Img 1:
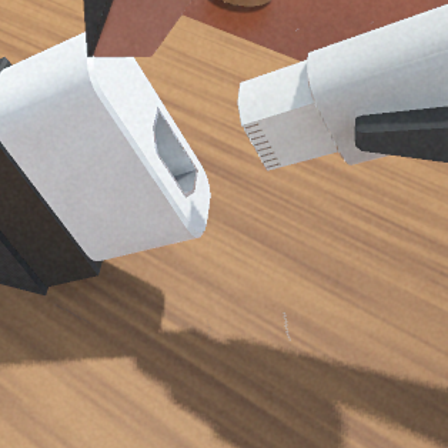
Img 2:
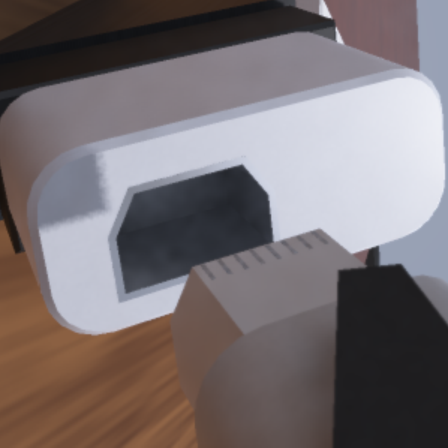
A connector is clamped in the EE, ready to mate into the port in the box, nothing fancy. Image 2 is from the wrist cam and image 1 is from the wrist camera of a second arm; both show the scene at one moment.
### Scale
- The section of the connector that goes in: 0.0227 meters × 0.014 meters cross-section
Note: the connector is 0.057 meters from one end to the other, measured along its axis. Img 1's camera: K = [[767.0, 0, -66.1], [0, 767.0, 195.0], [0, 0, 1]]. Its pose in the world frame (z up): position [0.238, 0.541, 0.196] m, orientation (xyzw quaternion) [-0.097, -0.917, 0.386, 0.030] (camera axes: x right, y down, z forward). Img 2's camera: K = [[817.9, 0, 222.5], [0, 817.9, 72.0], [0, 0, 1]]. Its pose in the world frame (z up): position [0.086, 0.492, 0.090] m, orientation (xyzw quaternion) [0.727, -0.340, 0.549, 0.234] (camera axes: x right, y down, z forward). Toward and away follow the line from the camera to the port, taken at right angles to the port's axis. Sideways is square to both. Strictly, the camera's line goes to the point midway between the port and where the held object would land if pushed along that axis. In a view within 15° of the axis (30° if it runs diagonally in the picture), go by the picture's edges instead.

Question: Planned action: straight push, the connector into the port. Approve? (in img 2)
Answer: Yes. It's lined up and straight, so guide it straight in.
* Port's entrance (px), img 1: (174, 157)
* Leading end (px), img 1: (255, 131)
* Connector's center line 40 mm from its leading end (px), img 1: (431, 78)
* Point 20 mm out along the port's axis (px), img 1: (245, 134)
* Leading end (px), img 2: (263, 300)
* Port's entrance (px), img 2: (196, 224)
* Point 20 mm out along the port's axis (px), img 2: (254, 289)
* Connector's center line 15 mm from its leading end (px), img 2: (325, 371)
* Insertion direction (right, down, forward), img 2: [-0.37, -0.22, 0.90]
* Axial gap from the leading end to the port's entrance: 22.7 mm
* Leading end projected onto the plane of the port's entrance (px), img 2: (195, 224)
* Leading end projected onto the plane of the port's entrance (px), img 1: (174, 157)
